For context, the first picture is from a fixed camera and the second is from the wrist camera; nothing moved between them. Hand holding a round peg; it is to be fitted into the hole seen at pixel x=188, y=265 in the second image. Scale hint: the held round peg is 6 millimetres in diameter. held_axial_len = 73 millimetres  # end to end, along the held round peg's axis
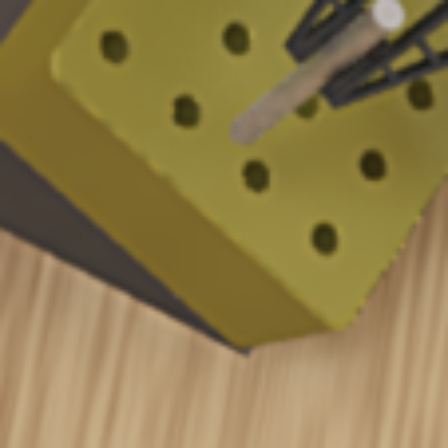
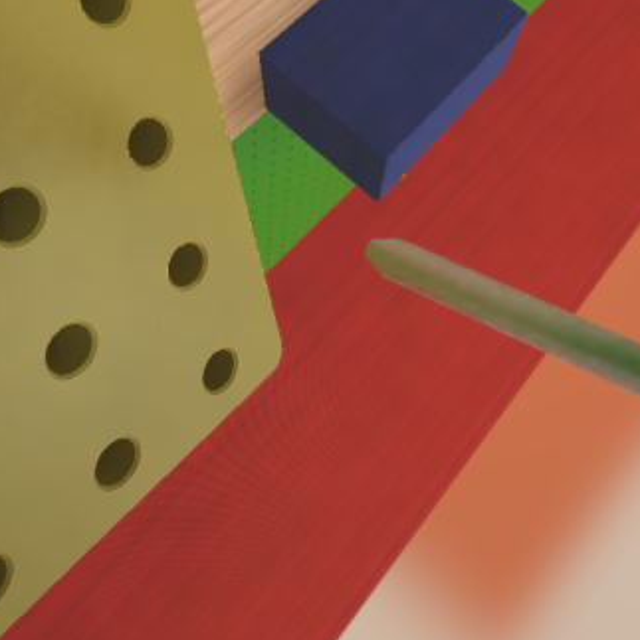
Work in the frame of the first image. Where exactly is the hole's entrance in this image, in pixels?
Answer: (187, 111)
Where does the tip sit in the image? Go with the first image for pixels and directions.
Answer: (237, 136)
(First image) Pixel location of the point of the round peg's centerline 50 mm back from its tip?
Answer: (336, 55)
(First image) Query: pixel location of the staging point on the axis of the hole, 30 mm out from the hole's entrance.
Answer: (259, 86)
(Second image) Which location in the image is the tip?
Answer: (371, 248)
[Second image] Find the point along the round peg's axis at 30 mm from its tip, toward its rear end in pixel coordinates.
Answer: (558, 332)
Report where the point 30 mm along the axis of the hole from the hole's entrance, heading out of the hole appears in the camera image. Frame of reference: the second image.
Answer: (343, 310)
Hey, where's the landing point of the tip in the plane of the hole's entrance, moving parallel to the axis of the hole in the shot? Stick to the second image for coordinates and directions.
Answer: (232, 215)
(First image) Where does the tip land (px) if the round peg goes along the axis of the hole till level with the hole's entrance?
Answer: (171, 157)
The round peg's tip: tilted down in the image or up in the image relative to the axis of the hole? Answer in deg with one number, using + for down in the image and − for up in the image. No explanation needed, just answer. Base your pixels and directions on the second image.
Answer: -9.5
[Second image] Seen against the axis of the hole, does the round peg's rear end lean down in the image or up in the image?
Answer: Down
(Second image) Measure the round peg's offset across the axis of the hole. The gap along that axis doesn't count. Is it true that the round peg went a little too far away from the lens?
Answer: Yes
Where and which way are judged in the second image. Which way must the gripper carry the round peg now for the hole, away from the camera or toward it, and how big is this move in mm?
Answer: Toward the camera, 6 mm.
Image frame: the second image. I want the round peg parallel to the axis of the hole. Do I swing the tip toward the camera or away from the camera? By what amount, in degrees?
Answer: Away, 6.0°
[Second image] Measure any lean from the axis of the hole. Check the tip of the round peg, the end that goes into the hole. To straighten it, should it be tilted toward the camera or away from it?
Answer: Away from it
